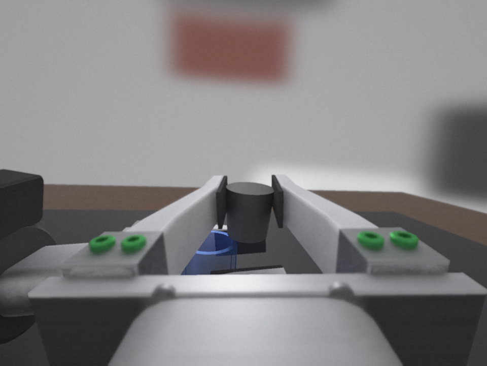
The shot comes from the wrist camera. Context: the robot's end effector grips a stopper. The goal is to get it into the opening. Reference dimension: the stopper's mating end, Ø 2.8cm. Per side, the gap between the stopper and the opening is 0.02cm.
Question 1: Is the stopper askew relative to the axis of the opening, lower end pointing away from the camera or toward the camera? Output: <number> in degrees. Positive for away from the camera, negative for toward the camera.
4
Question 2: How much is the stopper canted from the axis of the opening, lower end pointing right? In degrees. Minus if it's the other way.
-1
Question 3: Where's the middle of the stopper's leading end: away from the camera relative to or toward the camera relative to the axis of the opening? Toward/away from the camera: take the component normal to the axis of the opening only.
Away
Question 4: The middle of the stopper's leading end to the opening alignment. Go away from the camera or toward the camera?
Toward
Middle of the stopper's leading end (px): (246, 233)
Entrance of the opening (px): (209, 241)
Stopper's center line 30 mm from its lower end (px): (250, 188)
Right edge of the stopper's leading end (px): (266, 234)
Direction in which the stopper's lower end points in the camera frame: [-0.07, 0.97, 0.24]
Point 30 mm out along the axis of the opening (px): (210, 193)
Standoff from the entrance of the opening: 3.4 mm
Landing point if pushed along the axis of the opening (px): (246, 238)
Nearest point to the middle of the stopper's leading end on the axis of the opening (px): (209, 235)
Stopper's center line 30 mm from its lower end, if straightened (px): (249, 187)
